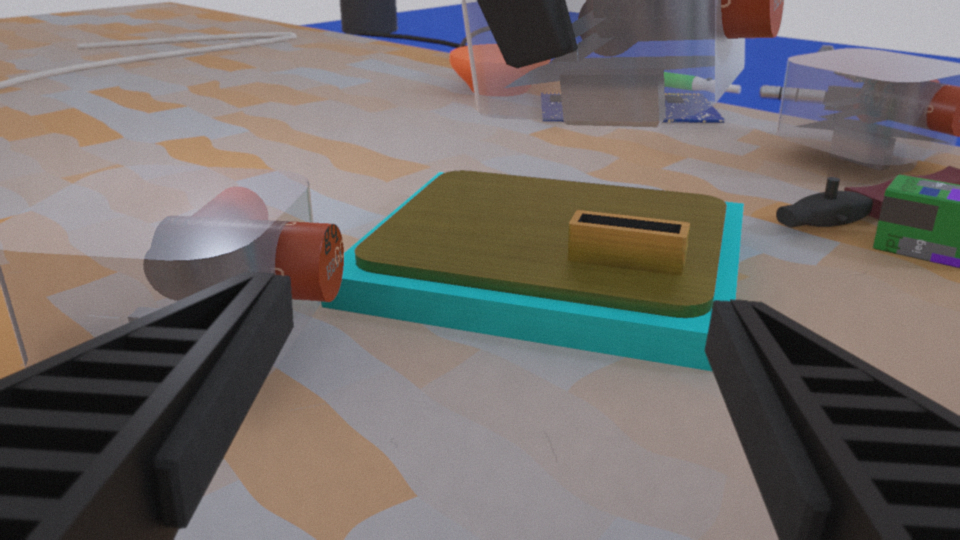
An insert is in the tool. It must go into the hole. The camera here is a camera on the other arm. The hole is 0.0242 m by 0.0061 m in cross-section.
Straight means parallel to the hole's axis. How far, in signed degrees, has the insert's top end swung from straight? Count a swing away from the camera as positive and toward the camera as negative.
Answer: -3°

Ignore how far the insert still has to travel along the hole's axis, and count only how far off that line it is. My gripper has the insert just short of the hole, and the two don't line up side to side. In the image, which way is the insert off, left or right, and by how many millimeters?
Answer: Left, 5.3 mm

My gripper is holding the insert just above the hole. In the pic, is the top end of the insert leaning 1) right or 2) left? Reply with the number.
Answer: 2

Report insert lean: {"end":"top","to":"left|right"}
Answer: {"end":"top","to":"left"}
